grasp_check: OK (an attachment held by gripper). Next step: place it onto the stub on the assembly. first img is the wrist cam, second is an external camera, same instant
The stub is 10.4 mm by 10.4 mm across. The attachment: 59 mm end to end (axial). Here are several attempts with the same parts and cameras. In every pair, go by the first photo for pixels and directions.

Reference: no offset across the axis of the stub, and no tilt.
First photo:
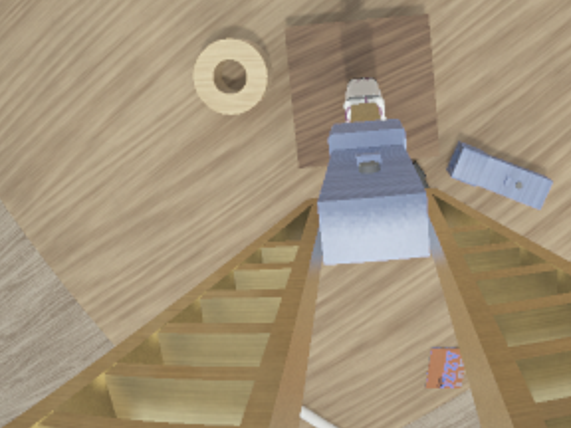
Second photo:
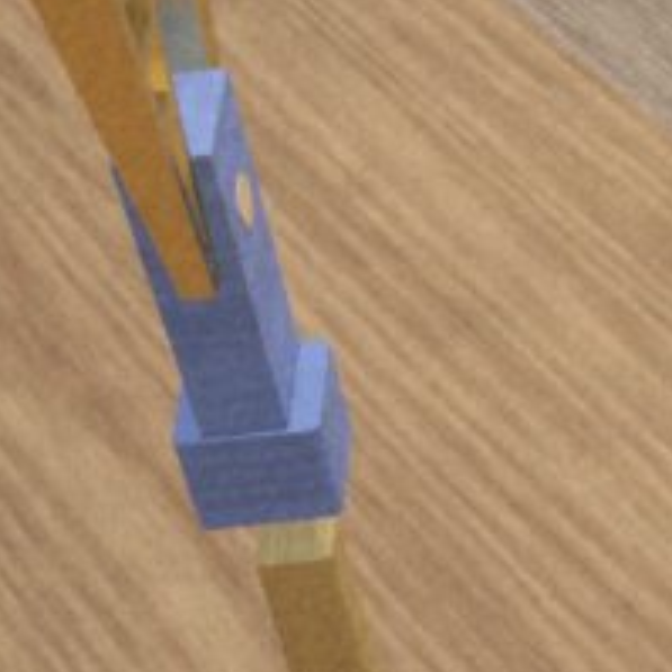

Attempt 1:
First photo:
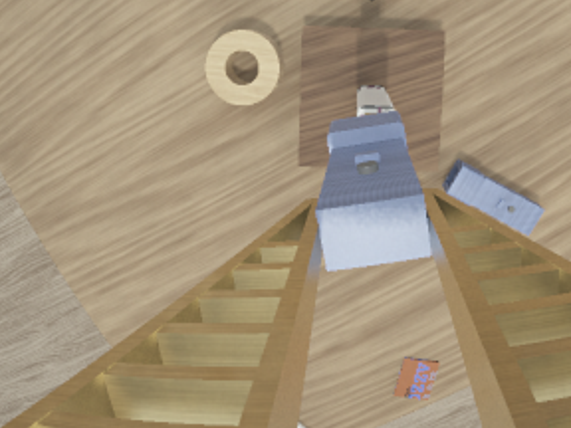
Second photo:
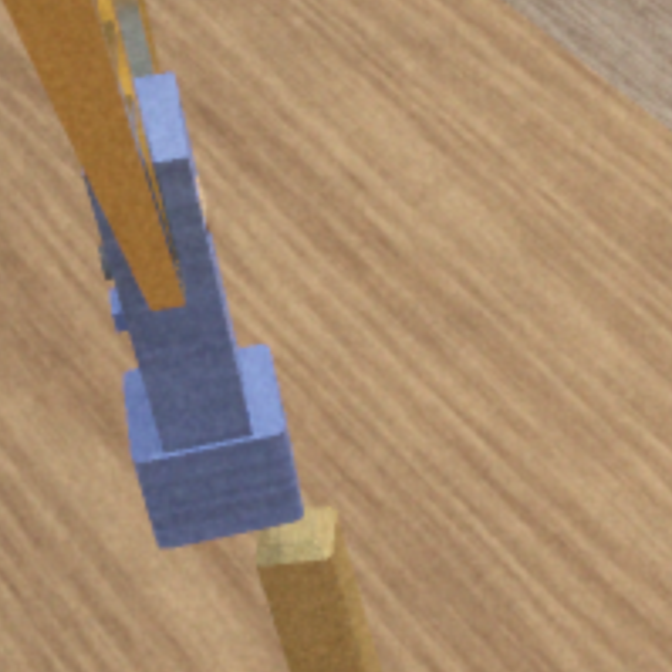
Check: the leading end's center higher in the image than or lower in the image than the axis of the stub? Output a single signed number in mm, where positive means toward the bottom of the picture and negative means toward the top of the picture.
-6.1
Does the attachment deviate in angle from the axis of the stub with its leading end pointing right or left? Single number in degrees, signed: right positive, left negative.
0
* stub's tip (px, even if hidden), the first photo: (383,160)
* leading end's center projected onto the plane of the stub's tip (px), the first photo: (369,140)
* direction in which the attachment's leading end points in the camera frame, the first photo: [0.06, -0.13, 0.99]

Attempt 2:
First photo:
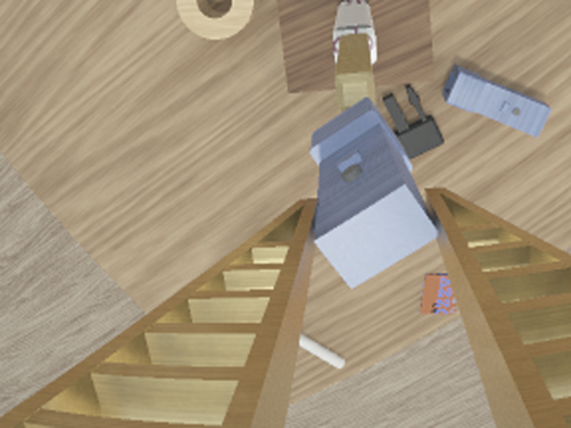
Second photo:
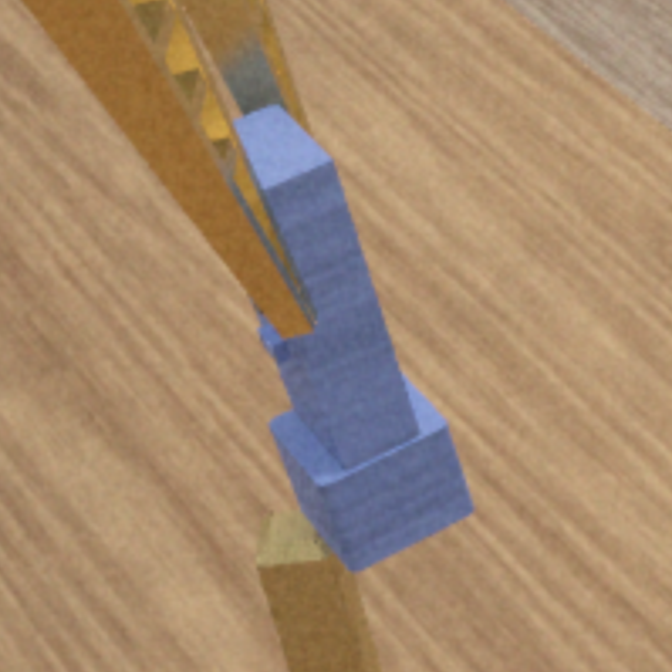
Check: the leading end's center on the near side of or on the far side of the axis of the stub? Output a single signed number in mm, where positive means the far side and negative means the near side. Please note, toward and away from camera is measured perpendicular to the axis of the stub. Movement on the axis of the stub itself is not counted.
13.2
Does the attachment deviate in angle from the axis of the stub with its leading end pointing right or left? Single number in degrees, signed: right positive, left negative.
-3
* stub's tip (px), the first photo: (355,94)
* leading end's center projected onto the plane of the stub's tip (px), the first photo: (358,140)
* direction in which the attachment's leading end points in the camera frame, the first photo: [0.00, -0.18, 0.98]

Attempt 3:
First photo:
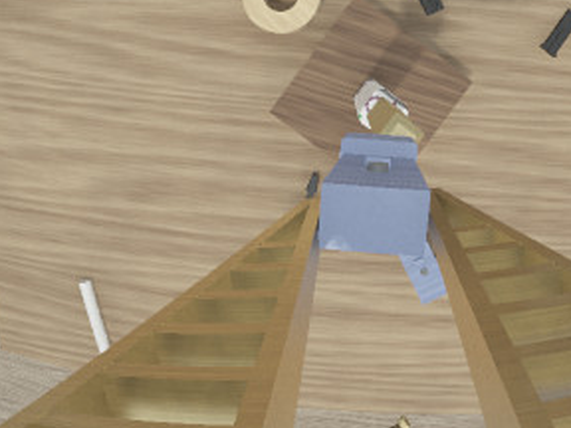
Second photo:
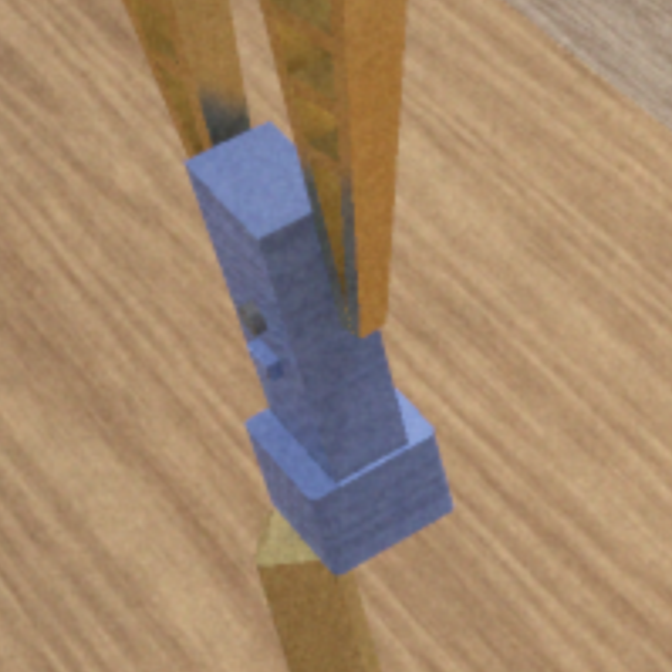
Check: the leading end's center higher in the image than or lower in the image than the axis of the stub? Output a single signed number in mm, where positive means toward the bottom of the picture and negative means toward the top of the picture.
7.8
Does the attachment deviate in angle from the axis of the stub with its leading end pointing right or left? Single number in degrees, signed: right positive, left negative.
4
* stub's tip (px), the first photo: (400,138)
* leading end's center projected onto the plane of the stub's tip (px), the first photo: (376,166)
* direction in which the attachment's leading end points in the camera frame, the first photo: [0.10, 0.00, 0.99]

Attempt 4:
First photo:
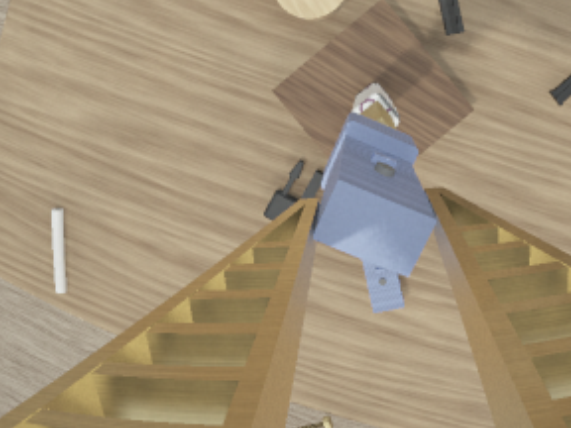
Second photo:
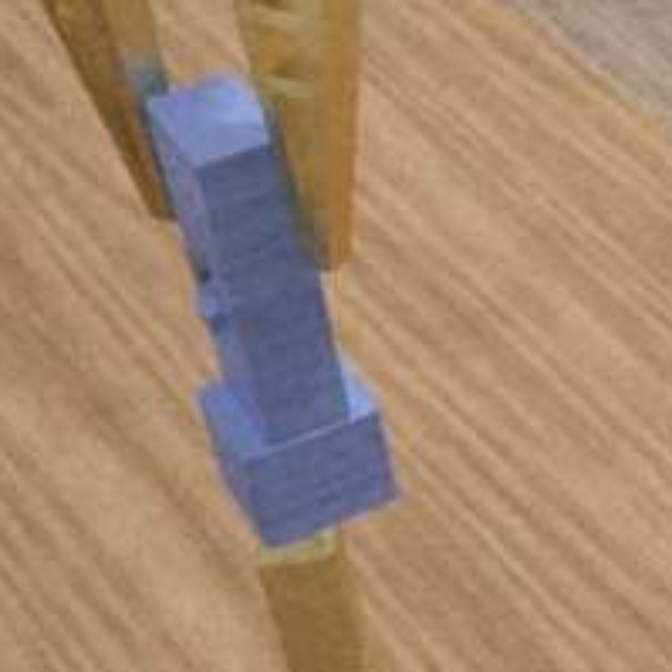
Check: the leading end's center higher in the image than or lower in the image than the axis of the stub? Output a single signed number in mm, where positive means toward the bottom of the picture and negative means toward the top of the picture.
2.4
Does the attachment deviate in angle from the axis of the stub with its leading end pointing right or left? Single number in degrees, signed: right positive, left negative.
-1
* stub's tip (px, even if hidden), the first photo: (378,142)
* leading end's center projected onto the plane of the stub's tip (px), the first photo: (368,151)
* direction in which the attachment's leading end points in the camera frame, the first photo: [0.06, -0.09, 0.99]
